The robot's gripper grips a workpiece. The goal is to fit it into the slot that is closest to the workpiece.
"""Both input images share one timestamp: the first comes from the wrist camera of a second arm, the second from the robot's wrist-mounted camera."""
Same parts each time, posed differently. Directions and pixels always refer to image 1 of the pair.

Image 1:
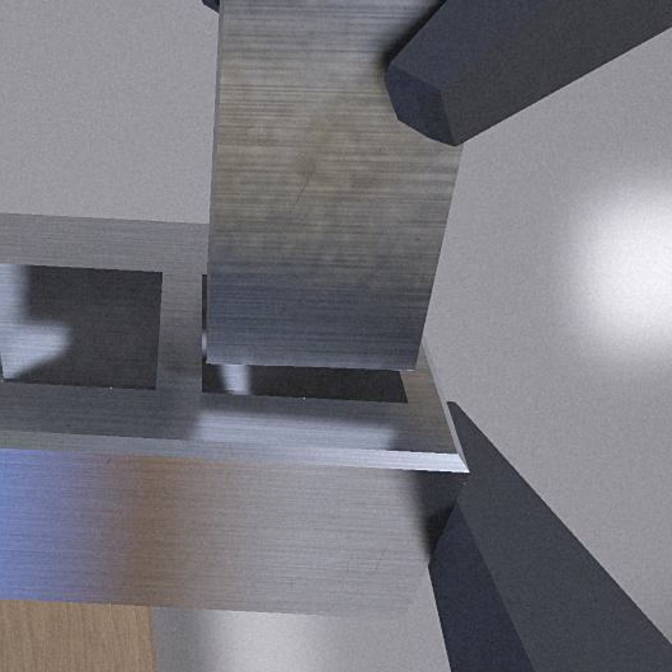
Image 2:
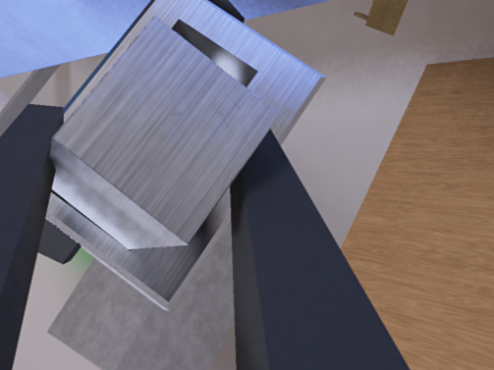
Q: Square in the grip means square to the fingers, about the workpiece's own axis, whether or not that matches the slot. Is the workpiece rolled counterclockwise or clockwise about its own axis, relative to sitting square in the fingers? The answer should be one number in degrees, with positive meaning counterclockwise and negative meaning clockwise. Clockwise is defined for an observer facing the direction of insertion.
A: -32
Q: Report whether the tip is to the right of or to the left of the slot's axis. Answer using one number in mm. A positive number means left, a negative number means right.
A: -0.2
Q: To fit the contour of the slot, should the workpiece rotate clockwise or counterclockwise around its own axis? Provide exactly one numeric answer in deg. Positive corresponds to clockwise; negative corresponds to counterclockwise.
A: -1
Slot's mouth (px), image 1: (296, 333)
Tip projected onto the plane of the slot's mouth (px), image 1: (297, 333)

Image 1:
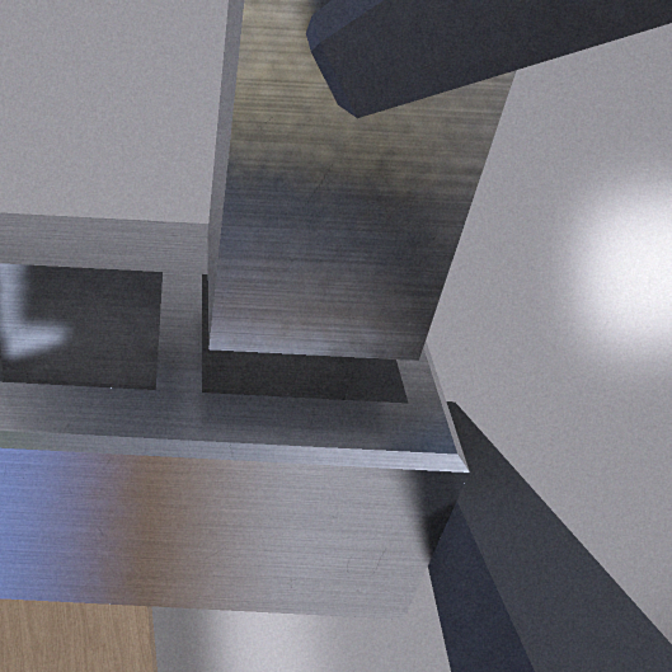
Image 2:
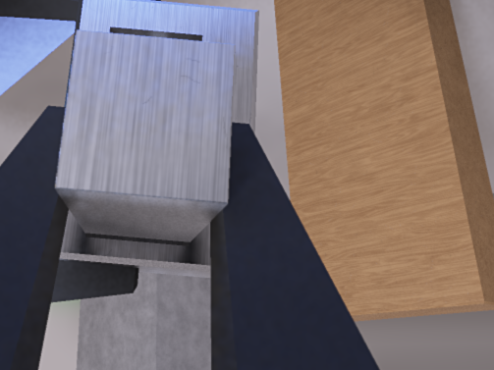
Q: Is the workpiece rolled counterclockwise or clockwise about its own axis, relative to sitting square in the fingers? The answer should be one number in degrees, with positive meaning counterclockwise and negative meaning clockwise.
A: 0
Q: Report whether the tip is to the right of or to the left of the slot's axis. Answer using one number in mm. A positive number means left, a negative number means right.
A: 0.0
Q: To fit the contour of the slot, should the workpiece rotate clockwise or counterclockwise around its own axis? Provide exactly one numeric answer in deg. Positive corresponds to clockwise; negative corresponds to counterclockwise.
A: 0
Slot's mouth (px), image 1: (296, 333)
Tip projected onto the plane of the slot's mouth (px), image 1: (296, 333)
